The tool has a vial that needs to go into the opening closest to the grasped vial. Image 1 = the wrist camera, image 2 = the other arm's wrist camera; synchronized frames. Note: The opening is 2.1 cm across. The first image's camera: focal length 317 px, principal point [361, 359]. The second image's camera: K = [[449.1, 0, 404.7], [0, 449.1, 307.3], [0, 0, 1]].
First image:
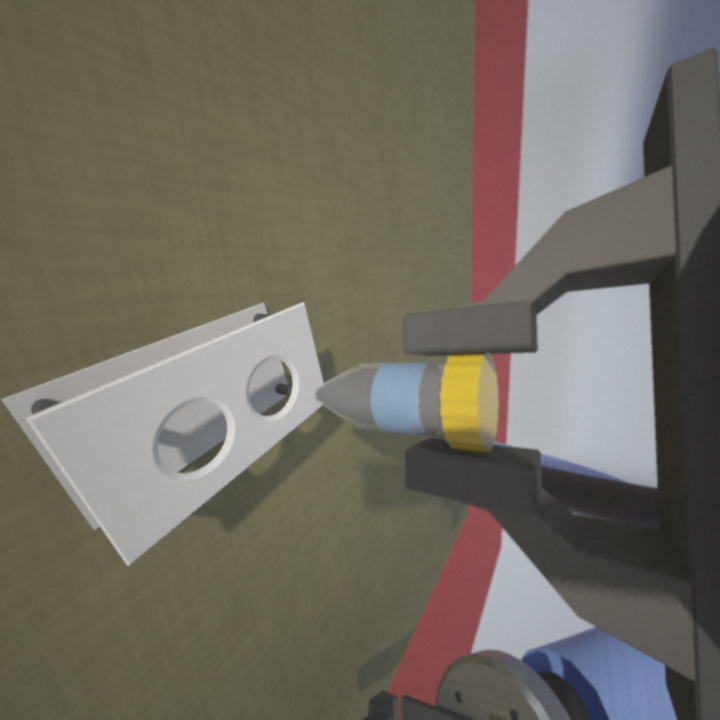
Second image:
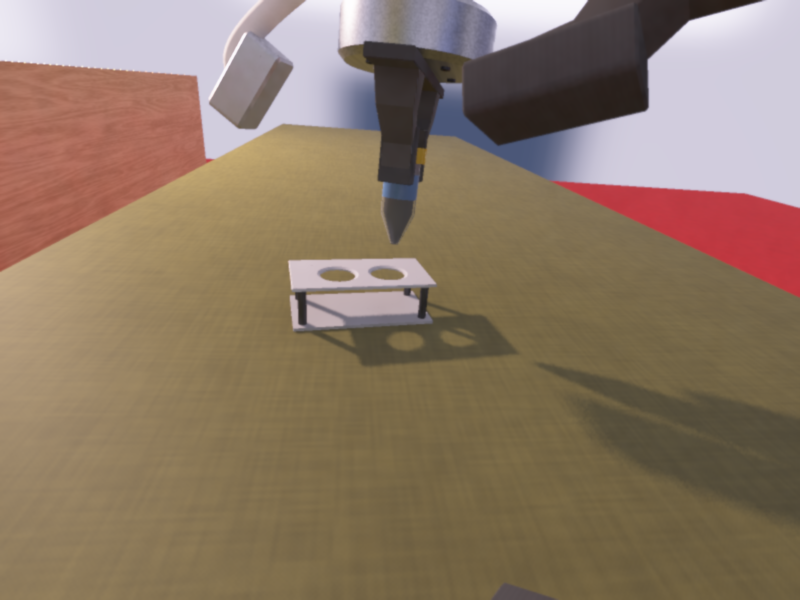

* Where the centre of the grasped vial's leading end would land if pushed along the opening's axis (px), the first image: [280, 386]
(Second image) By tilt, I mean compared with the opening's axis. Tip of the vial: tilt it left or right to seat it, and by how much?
Right by 2.0°
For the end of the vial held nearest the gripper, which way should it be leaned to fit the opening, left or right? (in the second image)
left
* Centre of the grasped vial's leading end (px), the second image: [394, 243]
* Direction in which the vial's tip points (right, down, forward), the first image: [-0.84, 0.03, 0.54]
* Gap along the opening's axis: 1.9 cm
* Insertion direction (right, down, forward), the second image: [-0.08, 0.90, 0.43]
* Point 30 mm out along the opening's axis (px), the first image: [340, 401]
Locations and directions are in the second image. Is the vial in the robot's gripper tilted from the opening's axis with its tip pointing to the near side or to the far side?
Near side
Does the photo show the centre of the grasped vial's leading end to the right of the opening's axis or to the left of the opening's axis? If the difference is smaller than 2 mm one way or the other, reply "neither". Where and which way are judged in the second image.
Right
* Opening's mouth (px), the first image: [274, 388]
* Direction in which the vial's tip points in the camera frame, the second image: [-0.11, 0.94, 0.33]
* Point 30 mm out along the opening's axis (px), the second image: [391, 224]
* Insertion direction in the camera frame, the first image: [-0.83, -0.09, 0.55]
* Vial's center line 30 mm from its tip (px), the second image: [399, 192]
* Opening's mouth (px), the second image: [387, 272]
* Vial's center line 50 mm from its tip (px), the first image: [469, 400]
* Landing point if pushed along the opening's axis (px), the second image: [392, 272]
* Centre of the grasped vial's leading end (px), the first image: [318, 394]
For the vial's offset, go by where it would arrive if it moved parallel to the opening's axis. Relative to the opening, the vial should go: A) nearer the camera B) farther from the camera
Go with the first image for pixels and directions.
A
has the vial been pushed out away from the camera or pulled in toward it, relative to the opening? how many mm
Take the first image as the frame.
pushed out away from the camera, 3 mm
